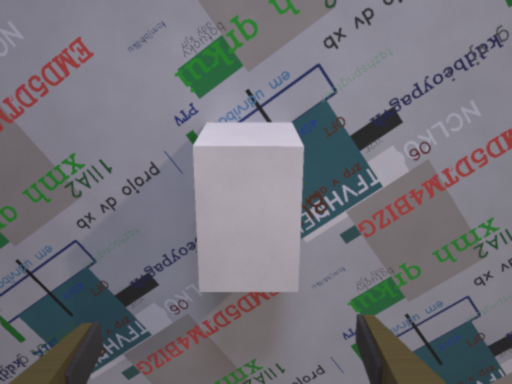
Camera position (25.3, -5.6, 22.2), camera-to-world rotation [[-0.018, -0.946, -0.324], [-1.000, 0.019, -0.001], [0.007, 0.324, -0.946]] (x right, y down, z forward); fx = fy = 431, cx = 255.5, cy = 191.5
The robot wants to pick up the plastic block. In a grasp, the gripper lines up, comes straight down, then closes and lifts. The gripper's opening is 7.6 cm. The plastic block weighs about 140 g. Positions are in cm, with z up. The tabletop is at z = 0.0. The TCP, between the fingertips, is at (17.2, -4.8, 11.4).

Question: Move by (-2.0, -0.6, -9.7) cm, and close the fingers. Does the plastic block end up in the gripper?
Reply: Yes.

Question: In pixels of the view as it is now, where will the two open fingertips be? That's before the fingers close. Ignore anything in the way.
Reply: (178, 249) and (322, 245)

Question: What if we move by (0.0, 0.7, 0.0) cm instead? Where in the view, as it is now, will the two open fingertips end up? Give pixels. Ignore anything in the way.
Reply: (79, 334) and (332, 326)
